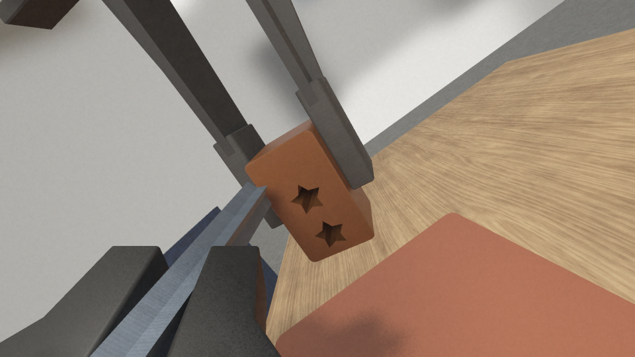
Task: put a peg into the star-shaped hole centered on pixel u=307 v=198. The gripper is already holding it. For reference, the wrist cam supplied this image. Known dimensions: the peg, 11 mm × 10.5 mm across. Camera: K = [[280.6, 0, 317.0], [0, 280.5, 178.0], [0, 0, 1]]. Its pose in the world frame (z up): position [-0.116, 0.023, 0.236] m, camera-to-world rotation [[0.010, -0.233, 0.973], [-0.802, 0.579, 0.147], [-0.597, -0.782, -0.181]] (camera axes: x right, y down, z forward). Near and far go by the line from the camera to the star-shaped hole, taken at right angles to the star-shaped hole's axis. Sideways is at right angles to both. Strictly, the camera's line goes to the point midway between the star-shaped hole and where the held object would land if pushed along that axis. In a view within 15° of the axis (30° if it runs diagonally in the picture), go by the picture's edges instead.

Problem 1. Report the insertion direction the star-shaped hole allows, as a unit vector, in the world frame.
[0.98, -0.19, 0.08]
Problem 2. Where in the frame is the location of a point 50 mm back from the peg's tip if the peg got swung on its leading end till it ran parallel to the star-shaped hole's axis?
(170, 320)
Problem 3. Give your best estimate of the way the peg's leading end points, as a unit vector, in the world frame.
[0.98, -0.18, 0.06]
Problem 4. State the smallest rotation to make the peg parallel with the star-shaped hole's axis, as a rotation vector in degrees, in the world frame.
[0, -1, 0]
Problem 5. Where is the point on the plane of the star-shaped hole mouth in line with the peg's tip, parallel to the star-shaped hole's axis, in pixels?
(263, 185)
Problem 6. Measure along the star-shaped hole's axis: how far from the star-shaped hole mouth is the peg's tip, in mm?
8.0 mm
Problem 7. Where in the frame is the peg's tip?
(256, 195)
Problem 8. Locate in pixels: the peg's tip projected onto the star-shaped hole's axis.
(304, 209)
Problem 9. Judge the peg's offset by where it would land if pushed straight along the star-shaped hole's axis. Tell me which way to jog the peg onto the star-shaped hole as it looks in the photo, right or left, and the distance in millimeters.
Right, 16.6 millimeters
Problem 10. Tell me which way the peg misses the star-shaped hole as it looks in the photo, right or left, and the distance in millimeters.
Left, 16.6 millimeters
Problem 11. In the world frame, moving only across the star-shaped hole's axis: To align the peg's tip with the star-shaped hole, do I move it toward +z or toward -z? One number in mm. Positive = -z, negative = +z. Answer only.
13.5
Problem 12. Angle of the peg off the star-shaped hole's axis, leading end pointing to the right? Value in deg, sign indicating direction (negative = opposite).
1
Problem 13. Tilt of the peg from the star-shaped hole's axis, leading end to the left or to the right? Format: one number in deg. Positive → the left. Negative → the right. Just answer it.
-1
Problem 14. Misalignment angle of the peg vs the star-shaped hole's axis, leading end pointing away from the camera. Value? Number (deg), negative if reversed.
1
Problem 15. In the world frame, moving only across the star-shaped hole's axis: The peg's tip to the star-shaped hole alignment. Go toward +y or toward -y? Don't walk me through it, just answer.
-y
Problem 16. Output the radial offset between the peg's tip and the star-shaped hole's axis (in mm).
16.9 mm
